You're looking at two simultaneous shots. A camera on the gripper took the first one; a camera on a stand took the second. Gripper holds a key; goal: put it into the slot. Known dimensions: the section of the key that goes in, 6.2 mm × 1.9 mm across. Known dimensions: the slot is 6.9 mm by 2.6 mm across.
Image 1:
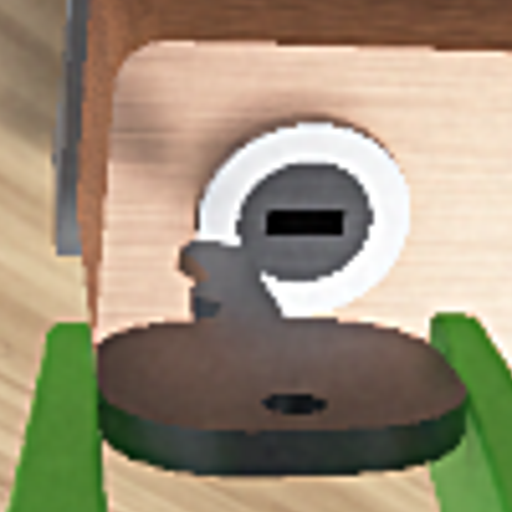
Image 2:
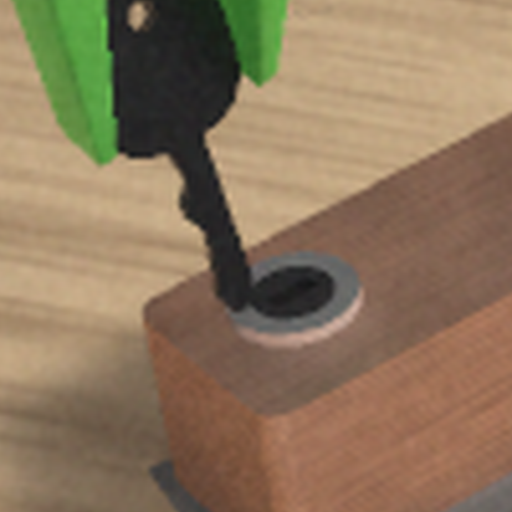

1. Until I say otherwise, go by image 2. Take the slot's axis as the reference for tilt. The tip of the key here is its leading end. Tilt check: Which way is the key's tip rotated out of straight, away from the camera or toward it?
The tip is rotated 14° toward the camera.

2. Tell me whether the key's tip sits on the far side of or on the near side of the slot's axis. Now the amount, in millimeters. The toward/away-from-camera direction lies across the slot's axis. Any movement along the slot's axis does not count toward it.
Near side, 5 mm

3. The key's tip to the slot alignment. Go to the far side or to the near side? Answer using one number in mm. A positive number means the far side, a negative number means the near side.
5

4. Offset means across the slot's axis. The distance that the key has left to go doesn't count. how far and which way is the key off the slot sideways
8 mm left
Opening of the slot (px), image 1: (305,222)
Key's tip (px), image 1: (203,250)
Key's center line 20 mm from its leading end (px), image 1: (236,316)
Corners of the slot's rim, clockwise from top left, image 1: (267,208), (345,210), (341,236), (264,235)
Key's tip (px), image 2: (239,309)
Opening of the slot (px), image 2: (292,292)
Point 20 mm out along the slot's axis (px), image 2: (270,172)
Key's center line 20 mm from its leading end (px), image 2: (193,178)
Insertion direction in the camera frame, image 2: [0.15, 0.88, 0.44]
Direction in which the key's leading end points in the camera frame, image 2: [0.31, 0.93, 0.22]
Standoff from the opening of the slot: 3 mm
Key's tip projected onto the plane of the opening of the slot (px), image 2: (242,325)
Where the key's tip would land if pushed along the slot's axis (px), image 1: (199,235)

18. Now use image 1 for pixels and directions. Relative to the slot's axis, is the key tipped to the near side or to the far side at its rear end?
Near side

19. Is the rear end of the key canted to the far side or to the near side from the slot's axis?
Near side
